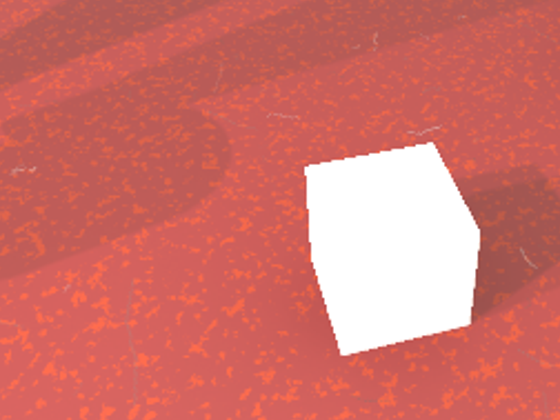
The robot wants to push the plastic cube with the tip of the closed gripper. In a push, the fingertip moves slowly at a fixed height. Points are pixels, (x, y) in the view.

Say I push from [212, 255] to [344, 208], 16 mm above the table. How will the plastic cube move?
It slides, and turns clockwise by about 35° (seen from above).
